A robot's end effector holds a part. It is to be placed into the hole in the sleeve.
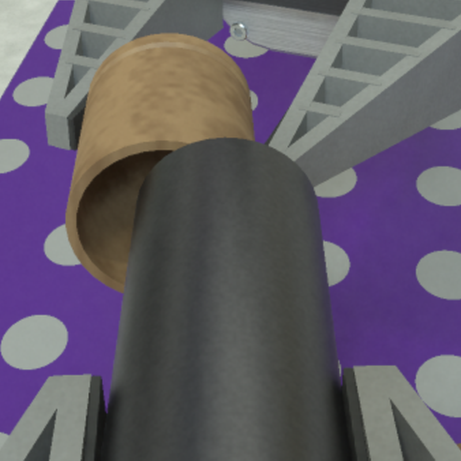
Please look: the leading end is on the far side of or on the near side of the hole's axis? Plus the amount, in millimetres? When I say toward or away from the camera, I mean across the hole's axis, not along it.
near side, 6.7 mm

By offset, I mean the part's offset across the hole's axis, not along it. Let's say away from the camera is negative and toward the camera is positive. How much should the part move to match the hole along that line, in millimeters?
-6.7 mm

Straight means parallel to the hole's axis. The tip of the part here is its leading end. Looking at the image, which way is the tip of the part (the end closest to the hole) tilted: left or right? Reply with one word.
right

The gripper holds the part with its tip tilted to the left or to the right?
The tip is tilted to the right.

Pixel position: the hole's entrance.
(164, 224)

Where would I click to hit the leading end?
(227, 207)

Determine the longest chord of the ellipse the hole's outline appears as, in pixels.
175 px

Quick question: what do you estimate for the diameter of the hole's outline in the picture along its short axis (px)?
142 px

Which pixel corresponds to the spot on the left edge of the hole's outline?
(76, 224)

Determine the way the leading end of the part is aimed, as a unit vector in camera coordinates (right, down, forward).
[0.02, -0.41, 0.91]

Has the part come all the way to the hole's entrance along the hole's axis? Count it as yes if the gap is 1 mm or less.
no

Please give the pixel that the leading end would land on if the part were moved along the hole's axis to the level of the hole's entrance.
(226, 188)

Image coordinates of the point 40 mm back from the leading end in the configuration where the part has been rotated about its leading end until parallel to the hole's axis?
(237, 423)
